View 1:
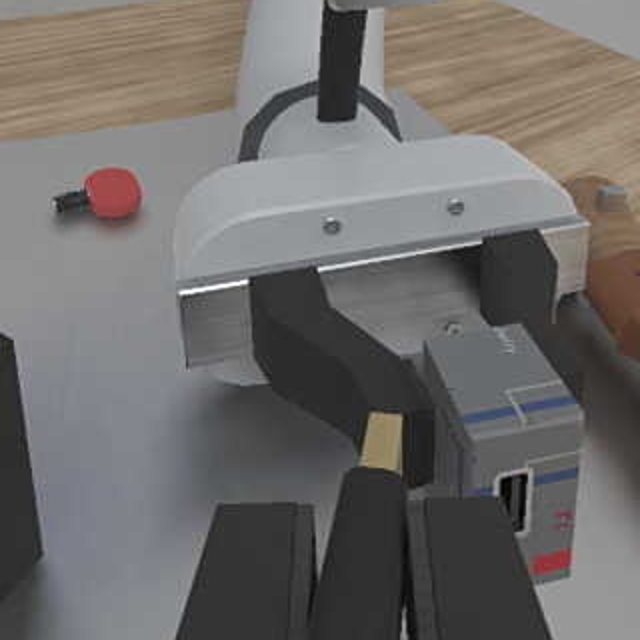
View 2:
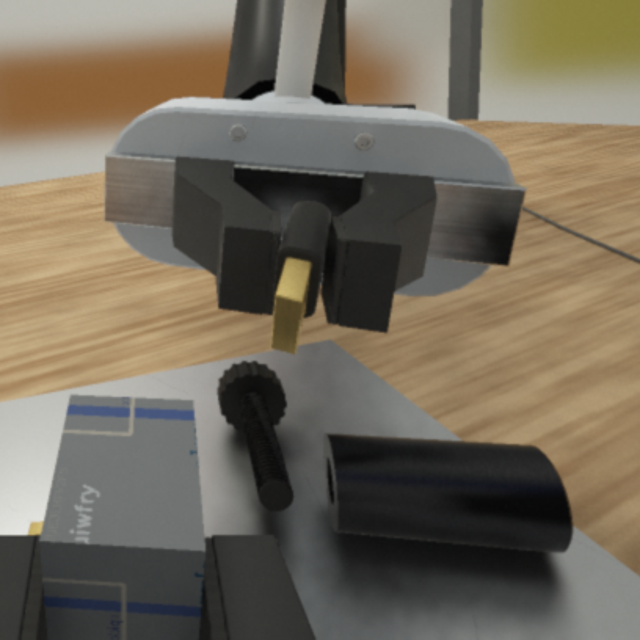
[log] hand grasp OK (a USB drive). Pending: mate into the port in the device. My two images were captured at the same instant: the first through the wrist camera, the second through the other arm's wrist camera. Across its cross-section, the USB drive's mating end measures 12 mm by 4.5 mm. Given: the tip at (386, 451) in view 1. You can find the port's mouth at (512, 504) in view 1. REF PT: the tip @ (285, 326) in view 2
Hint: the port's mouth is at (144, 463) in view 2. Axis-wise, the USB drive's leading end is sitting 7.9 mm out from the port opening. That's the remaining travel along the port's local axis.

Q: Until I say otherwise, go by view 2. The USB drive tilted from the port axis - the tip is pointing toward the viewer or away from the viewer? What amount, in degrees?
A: 3 degrees away
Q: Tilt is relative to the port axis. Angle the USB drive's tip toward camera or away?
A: toward
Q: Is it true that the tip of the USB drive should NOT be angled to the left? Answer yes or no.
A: yes
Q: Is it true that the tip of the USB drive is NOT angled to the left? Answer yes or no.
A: no
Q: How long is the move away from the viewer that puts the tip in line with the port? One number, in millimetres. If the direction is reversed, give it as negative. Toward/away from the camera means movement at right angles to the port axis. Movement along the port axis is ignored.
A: 20.1
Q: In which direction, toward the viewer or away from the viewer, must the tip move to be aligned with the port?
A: away
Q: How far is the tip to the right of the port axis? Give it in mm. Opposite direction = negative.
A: 27.3
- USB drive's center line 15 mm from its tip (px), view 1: (371, 542)
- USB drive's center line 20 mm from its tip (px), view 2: (301, 262)
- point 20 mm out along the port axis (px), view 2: (146, 382)
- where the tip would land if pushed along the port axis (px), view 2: (297, 357)
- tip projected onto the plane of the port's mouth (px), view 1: (373, 409)
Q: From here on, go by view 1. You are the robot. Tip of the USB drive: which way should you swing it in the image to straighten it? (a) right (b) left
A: b
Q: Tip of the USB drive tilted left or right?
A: Right
